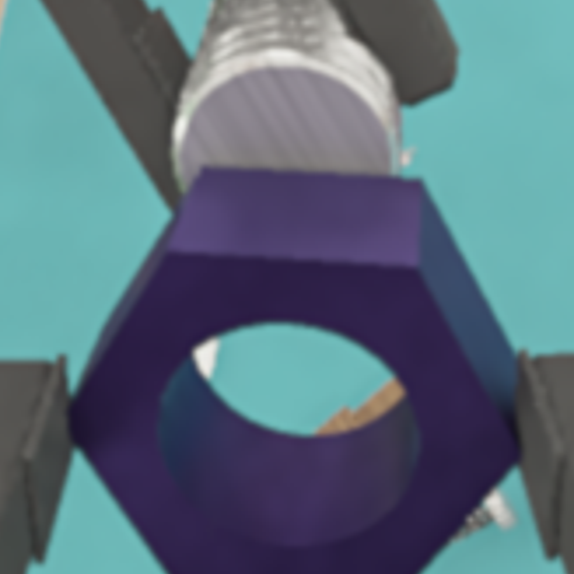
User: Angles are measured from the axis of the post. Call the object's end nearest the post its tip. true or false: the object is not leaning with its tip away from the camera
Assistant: false

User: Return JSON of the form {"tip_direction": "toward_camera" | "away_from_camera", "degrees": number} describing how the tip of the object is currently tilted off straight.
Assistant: {"tip_direction": "away_from_camera", "degrees": 6.1}

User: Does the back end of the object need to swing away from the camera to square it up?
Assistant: Yes

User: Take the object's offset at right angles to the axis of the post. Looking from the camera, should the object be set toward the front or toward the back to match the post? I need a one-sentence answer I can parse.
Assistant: It should be set toward the front.

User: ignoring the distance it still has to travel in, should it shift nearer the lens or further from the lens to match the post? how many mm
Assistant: nearer the lens, 19 mm

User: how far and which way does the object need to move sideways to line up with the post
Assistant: 4 mm left

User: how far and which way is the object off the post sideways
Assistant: 4 mm right

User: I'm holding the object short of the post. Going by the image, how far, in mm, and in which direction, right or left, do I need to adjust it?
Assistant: 4 mm, left

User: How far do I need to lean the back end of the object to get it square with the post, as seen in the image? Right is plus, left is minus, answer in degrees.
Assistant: 2.8°

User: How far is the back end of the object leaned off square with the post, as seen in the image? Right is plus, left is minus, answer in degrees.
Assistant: -2.8°
